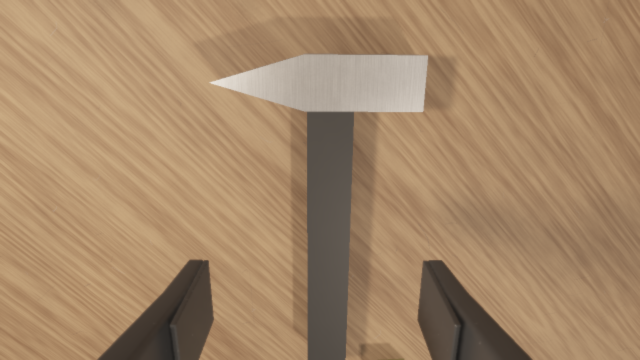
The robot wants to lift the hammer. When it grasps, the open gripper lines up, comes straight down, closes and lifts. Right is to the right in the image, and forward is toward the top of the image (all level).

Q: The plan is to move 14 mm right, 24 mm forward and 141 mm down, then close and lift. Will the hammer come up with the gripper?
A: Yes
